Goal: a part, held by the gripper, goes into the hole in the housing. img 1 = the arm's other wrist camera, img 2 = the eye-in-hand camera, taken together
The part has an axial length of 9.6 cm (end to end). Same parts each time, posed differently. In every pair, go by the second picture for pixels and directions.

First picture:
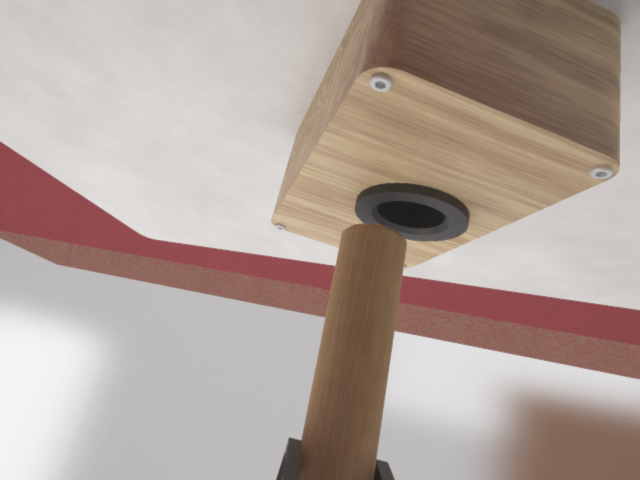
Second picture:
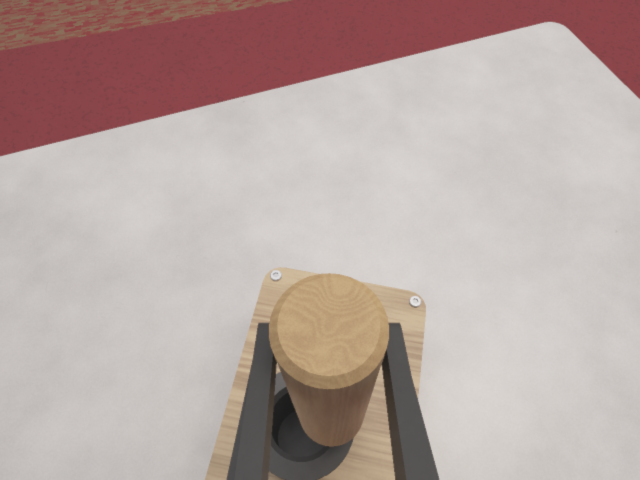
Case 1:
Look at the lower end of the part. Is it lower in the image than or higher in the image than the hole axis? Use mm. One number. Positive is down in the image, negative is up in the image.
-2
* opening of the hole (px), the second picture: x=301, y=420
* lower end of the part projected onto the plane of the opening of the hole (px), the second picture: x=330, y=415

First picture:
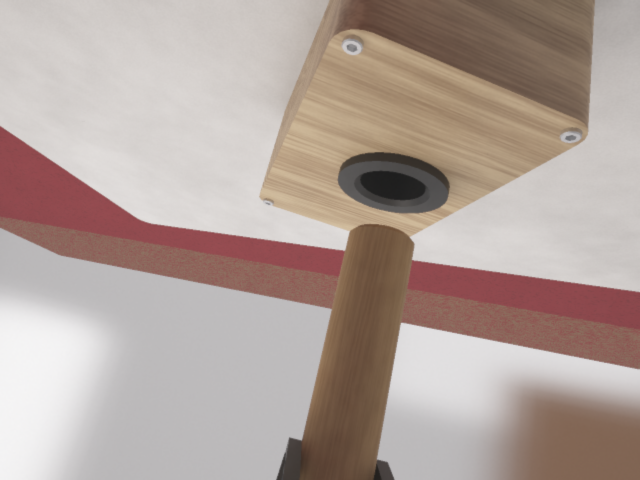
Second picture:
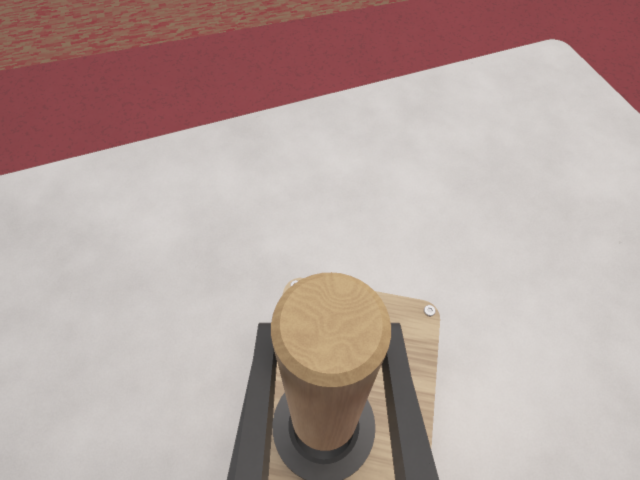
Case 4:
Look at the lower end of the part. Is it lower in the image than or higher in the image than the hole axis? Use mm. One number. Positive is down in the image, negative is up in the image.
0
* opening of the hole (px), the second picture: x=323, y=424
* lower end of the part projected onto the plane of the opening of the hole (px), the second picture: x=323, y=424

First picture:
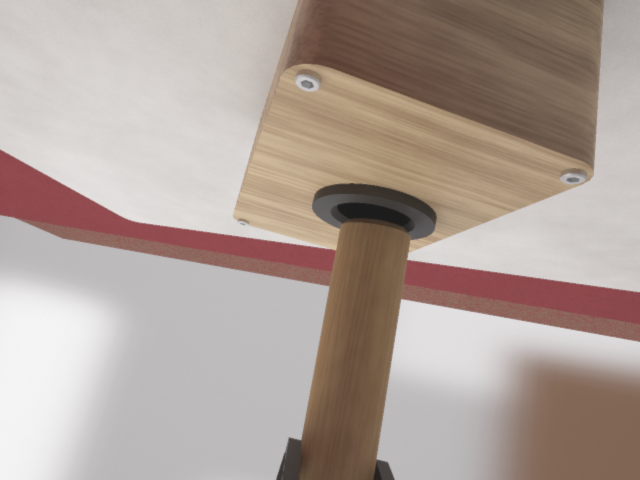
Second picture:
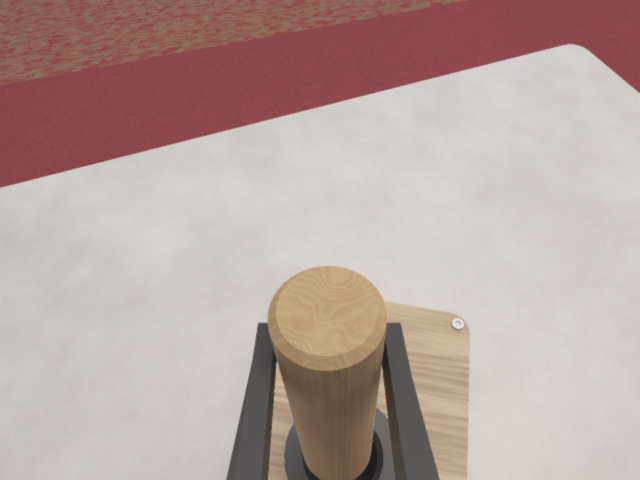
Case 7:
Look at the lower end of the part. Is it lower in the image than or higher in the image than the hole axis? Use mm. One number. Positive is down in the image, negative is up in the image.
-2
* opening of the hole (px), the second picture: x=342, y=454
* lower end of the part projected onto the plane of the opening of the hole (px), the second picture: x=336, y=448

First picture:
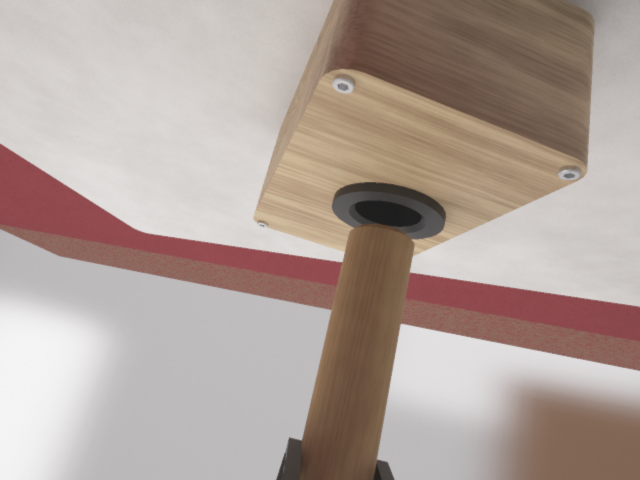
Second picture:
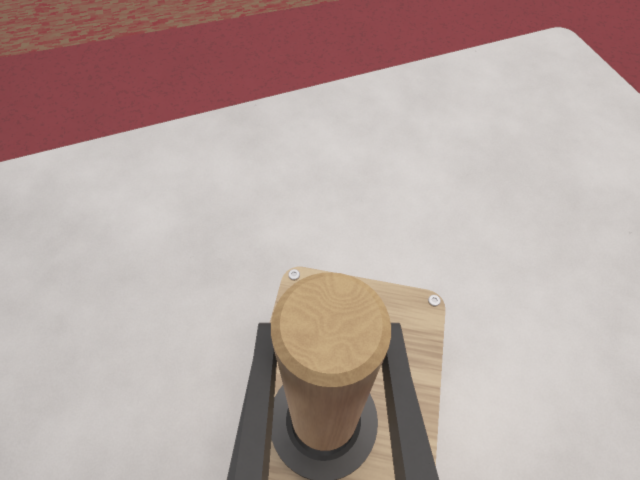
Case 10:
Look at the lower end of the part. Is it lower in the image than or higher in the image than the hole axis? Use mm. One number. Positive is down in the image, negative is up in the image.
0
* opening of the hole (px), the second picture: x=323, y=419
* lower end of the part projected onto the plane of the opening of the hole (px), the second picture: x=324, y=419

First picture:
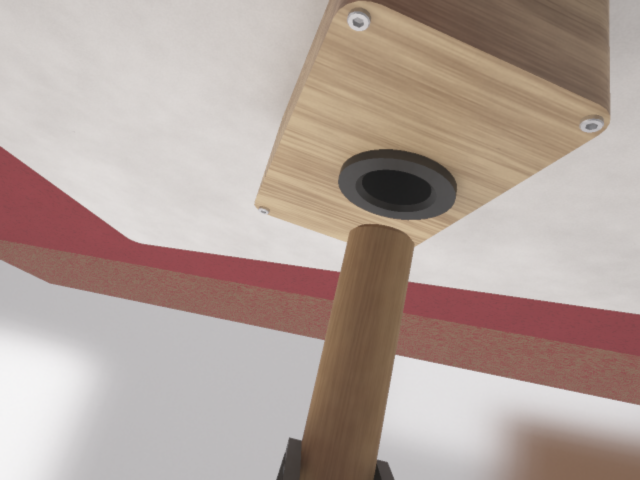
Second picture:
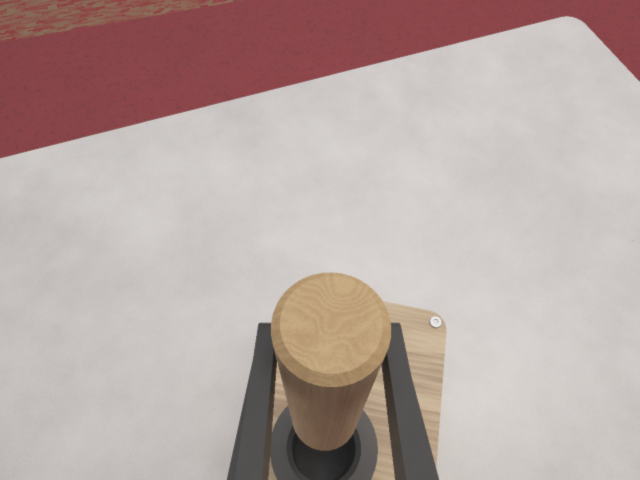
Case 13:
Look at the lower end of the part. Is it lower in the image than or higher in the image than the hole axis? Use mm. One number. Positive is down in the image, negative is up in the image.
-10
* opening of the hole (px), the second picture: x=323, y=446
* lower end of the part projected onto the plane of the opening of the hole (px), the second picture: x=323, y=419

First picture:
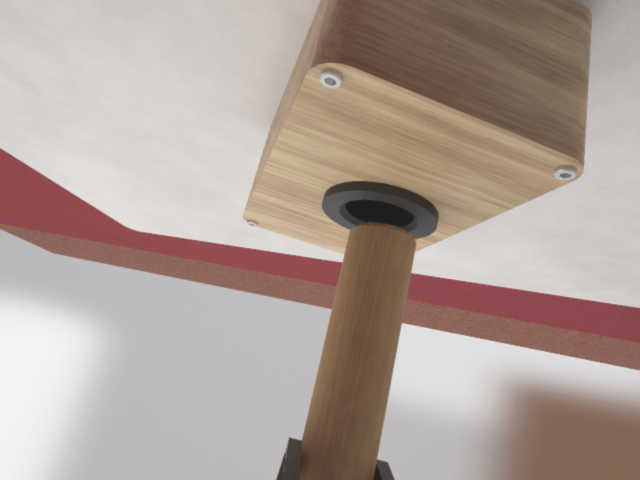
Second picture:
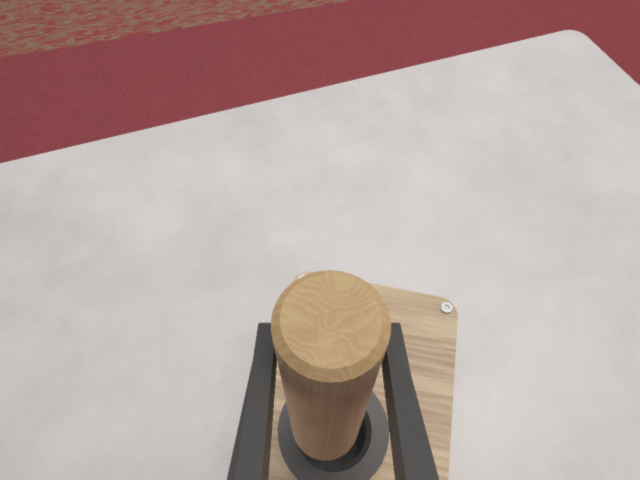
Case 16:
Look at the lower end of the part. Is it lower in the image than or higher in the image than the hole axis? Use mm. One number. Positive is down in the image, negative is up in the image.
-1
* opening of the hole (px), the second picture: x=333, y=429
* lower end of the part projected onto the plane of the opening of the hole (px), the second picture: x=324, y=427
